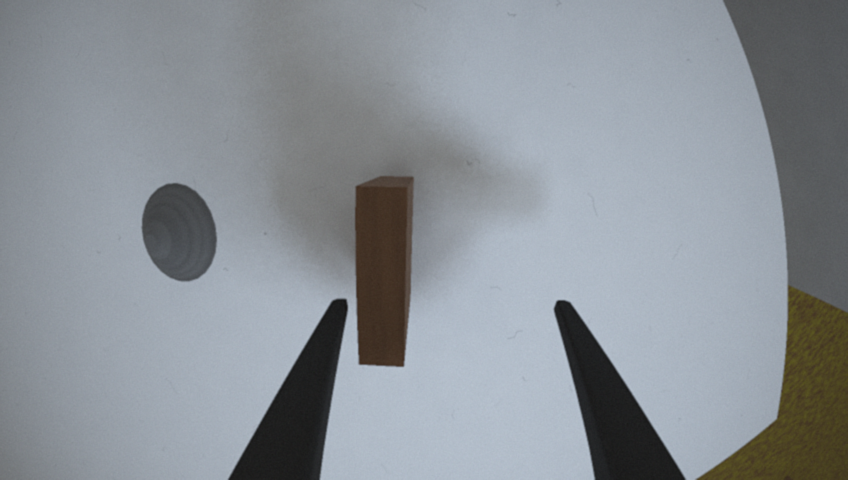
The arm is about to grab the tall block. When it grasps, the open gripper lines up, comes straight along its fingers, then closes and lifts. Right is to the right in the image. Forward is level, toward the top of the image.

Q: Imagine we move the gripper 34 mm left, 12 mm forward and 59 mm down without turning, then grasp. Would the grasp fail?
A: No

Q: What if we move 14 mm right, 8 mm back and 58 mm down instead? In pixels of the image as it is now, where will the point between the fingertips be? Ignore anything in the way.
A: [474, 274]

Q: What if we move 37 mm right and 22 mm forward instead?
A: [571, 237]

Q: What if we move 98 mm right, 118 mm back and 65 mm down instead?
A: [590, 428]

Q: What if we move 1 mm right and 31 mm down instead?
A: [449, 275]

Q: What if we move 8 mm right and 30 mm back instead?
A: [475, 383]

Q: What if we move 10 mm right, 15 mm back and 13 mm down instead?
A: [475, 330]

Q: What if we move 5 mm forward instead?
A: [454, 291]

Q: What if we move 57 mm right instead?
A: [616, 300]
